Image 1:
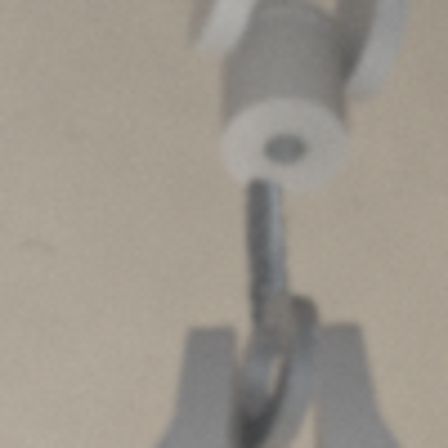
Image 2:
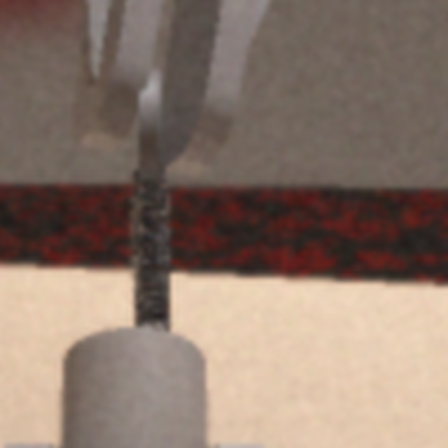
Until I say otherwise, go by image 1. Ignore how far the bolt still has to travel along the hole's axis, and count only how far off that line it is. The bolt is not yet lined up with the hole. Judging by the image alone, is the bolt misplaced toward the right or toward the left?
Toward the left

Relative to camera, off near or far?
Far

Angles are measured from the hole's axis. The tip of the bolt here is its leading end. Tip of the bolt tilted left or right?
Left

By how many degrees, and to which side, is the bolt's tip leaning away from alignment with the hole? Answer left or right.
2 degrees, left

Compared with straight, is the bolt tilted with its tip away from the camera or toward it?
It's tilted with its tip away from the camera.
